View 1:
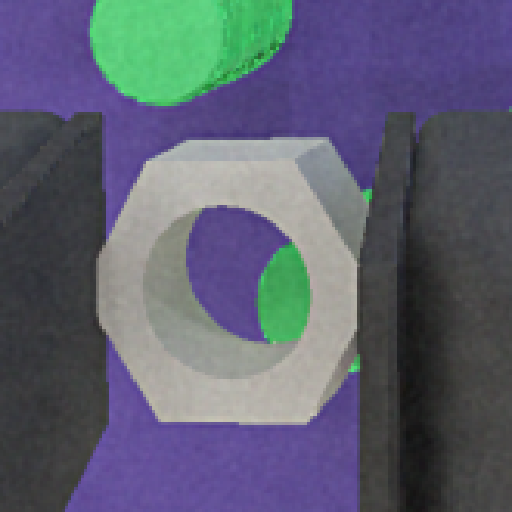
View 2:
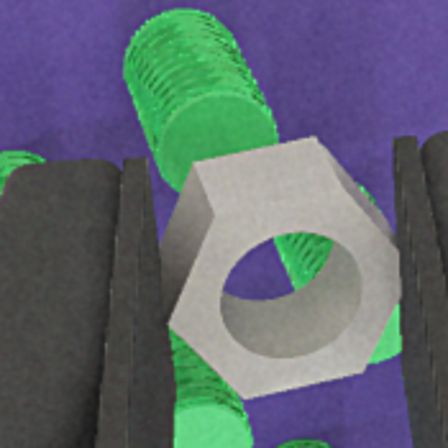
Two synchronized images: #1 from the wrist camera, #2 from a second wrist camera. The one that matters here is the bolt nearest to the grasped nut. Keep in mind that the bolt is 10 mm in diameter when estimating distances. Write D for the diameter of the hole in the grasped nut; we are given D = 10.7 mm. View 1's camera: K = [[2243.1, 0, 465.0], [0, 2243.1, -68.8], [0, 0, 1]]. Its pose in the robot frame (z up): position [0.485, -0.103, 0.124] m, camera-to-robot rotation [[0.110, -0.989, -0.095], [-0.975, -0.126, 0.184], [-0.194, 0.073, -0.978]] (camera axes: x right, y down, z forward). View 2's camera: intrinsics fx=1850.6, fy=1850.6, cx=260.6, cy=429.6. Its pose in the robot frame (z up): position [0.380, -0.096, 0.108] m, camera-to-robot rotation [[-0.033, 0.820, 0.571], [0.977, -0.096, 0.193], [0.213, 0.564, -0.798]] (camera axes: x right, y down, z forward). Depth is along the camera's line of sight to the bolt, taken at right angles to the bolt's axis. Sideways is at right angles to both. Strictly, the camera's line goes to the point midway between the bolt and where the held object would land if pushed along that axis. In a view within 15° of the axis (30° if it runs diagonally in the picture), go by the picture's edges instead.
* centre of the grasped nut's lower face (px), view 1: (265, 262)
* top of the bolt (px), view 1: (323, 306)
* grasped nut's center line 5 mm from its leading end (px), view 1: (243, 279)
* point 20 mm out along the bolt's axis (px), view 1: (236, 387)
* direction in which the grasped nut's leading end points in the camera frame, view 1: [0.19, -0.07, 0.98]
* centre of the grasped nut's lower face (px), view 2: (266, 240)
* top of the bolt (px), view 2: (218, 148)
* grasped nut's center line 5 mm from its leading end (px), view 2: (281, 272)
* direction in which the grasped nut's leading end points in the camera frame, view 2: [-0.21, -0.56, 0.80]
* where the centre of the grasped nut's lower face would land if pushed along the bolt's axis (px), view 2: (247, 196)
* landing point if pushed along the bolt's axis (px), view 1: (296, 238)

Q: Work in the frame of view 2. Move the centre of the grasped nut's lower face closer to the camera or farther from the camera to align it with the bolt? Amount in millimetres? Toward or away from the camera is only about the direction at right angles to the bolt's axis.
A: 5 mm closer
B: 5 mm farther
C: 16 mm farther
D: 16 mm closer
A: A

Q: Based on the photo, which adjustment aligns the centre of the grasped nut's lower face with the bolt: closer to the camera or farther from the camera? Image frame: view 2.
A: closer
